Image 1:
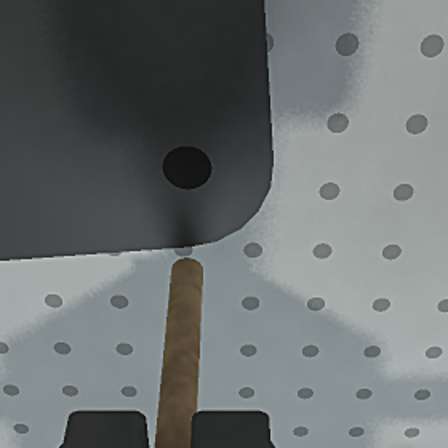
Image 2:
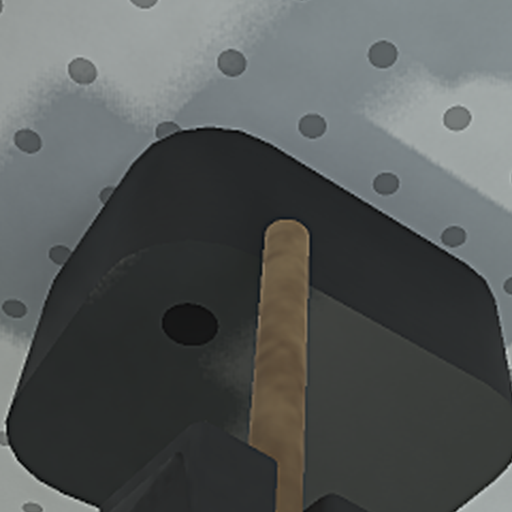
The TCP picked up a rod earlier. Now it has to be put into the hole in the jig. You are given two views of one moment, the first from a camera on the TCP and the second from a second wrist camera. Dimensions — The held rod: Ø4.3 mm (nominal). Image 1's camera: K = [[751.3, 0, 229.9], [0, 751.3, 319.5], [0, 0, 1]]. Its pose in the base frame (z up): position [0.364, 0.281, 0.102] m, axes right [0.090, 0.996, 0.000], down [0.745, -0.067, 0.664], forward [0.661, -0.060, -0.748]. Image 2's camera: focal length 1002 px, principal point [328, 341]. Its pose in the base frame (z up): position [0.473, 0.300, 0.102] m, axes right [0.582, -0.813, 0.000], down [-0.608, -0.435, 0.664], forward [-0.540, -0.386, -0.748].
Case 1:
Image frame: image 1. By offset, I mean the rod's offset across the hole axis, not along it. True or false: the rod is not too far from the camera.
False

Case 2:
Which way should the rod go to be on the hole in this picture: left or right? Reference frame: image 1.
left

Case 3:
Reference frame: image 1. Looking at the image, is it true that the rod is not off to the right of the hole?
No

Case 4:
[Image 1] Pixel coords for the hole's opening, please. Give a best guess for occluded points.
[187, 168]

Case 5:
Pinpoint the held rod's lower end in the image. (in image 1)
[187, 270]

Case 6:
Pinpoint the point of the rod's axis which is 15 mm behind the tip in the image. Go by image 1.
[181, 348]

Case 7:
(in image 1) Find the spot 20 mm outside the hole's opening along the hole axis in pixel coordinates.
[178, 270]

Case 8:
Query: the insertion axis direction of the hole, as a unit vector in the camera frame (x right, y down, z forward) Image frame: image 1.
[0.00, -0.66, 0.75]

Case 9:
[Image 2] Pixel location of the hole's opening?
[190, 325]

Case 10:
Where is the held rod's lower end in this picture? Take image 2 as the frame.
[287, 237]

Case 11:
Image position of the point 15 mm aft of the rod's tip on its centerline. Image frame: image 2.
[281, 339]

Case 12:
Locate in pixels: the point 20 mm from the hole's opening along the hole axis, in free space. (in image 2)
[167, 470]

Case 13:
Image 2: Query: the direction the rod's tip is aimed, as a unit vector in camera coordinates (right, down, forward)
[0.00, -0.66, 0.75]

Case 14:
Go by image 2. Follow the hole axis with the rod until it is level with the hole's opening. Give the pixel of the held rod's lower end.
[287, 236]

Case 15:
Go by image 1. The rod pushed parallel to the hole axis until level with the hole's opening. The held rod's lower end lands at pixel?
[187, 269]
